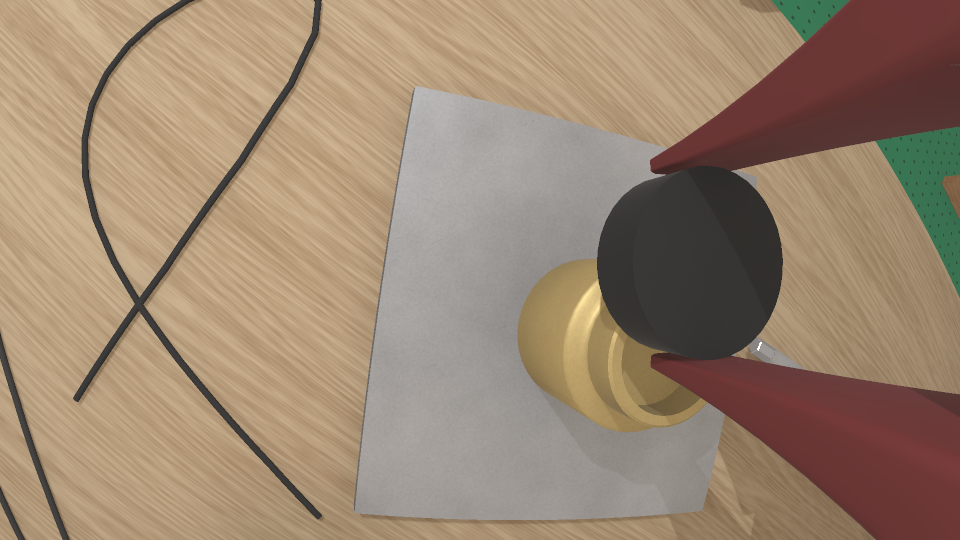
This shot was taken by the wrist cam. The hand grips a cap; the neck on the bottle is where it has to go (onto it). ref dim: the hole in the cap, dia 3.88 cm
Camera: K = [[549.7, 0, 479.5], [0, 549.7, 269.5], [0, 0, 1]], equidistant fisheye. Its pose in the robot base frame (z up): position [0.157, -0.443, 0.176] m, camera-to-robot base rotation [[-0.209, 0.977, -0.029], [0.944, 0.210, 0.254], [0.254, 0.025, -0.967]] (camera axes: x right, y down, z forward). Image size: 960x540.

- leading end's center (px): [673, 263]
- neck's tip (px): [673, 357]
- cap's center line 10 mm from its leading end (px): [697, 263]
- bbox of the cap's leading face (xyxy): [596, 177, 738, 350]
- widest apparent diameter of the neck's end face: 141 px
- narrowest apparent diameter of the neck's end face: 111 px
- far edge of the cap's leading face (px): [737, 277]
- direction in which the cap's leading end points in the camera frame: [-0.24, 0.00, 0.97]
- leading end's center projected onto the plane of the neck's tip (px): [666, 263]
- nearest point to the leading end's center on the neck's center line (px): [680, 359]

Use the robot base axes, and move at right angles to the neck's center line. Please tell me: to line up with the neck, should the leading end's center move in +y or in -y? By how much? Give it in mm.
8.2 mm +y

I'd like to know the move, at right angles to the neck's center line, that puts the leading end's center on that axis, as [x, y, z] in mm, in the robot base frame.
[22.8, 8.2, 0.0]

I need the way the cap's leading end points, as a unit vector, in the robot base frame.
[0.02, 0.02, -1.00]

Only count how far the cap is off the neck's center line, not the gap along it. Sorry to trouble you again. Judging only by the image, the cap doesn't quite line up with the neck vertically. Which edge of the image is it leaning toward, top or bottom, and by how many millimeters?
Top, 23.2 mm

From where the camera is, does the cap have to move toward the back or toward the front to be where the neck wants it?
back

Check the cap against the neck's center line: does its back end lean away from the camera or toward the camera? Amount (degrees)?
1 degree toward

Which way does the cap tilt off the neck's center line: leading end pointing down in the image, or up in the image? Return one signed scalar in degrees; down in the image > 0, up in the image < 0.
+1

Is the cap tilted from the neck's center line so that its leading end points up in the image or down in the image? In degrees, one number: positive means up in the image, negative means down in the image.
-1

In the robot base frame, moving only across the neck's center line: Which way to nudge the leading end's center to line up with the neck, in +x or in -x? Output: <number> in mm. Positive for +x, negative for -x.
+22.8
